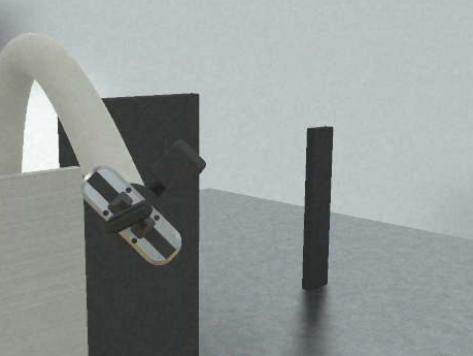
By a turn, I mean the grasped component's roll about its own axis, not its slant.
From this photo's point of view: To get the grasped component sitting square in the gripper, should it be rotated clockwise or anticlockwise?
Anticlockwise
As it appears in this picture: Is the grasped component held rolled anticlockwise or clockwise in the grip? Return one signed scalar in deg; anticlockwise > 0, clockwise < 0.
-18
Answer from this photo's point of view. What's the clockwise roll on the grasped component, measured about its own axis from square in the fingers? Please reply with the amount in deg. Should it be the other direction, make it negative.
18
